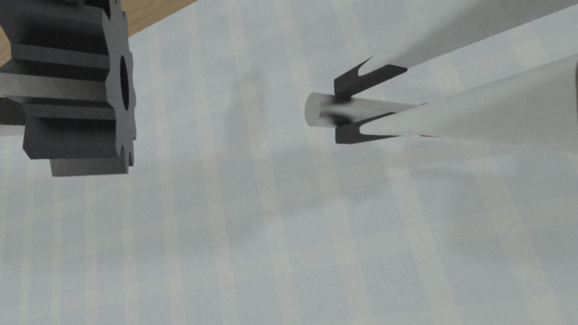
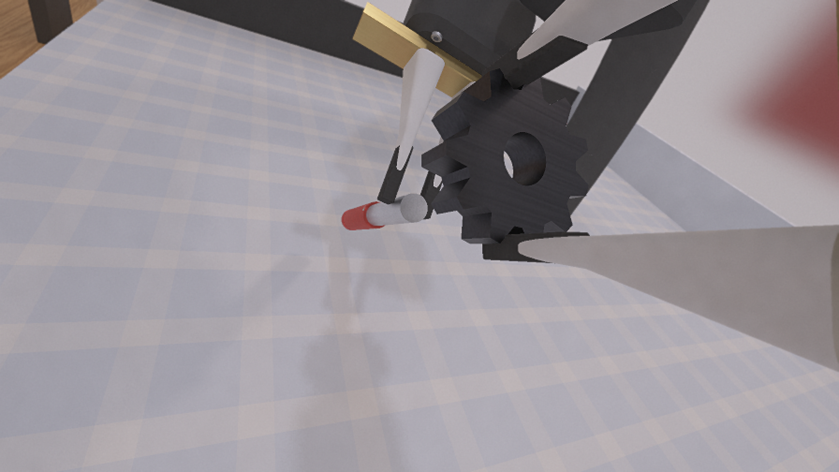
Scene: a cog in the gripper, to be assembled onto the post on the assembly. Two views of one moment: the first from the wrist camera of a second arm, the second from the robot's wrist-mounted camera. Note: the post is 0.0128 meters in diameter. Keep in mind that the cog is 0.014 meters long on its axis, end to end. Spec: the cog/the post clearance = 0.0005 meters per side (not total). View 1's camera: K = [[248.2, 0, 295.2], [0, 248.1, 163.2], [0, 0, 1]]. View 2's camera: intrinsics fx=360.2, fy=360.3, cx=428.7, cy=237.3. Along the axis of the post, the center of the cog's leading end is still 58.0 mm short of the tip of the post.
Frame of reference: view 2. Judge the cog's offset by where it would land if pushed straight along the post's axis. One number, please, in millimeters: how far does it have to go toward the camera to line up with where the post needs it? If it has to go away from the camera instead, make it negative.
+4.2 mm

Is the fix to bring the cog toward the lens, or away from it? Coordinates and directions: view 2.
Toward the lens, 4.2 mm.

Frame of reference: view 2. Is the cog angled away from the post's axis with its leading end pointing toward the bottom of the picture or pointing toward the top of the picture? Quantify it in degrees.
Down, 1.2 degrees

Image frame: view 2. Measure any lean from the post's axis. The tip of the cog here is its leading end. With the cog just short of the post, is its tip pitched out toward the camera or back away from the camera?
Out toward the camera

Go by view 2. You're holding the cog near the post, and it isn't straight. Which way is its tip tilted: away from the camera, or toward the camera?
toward

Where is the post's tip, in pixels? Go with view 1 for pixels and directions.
(311, 109)

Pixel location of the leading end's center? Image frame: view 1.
(124, 83)

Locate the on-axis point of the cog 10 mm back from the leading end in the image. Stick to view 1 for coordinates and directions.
(74, 79)

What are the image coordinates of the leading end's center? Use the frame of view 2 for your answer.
(494, 169)

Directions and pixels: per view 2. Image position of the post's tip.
(414, 207)

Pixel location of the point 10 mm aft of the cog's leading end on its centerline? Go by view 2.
(516, 161)

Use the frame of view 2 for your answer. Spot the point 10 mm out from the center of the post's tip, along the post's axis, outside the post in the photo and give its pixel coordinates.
(422, 206)

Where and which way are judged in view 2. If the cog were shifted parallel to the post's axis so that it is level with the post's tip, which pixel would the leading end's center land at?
(419, 191)

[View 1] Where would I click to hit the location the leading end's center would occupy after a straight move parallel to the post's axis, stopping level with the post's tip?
(322, 103)

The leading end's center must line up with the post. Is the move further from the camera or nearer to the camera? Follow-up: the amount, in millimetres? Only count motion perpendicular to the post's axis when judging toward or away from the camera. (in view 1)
Further, 7.2 mm

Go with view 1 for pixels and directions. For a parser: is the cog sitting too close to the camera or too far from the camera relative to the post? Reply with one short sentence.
It is too close to the camera.
